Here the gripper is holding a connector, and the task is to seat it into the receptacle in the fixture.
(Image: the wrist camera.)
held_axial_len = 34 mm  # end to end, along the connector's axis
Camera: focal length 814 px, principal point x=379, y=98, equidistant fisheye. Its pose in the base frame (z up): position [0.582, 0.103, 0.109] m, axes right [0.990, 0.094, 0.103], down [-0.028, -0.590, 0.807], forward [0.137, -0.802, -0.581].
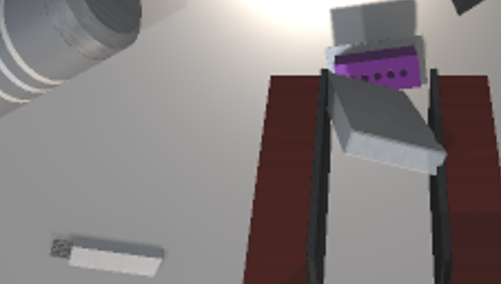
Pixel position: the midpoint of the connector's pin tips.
x=357, y=80
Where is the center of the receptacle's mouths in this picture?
x=377, y=76
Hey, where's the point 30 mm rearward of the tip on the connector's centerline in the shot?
x=391, y=144
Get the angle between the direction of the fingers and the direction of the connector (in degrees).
27 deg
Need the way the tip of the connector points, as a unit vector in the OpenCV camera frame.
[-0.18, -0.31, 0.93]
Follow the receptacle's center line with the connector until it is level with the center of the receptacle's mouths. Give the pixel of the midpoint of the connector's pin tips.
x=356, y=57
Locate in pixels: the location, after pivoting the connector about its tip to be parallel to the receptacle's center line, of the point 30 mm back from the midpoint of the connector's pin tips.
x=357, y=128
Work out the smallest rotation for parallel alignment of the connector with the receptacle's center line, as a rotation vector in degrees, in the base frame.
[-4, -7, 5]
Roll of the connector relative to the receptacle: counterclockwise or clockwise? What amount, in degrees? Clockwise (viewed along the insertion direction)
Clockwise, 25 deg
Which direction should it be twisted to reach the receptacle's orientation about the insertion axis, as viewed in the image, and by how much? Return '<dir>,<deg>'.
counterclockwise,25
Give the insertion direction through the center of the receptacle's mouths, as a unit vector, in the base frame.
[0.11, -0.64, -0.76]
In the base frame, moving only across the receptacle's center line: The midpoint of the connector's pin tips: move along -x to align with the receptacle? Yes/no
No
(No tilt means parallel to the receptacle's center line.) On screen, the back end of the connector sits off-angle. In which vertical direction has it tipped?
Down
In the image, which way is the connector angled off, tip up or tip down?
Tip up
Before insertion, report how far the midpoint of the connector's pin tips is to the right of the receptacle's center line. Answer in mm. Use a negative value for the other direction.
-4.1
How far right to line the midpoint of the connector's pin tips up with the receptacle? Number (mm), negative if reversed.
4.1
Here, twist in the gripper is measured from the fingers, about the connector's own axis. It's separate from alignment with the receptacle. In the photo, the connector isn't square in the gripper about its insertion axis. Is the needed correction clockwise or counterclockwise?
Counterclockwise
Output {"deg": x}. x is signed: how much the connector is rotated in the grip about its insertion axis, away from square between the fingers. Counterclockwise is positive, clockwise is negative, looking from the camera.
{"deg": -18}
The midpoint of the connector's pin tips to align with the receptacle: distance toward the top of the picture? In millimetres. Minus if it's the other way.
-3.9
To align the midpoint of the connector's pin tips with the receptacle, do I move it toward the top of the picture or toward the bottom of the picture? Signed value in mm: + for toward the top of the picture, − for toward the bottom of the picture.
-3.9
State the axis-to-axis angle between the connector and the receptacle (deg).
10 deg
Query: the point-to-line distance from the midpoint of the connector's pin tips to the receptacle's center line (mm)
5.6 mm
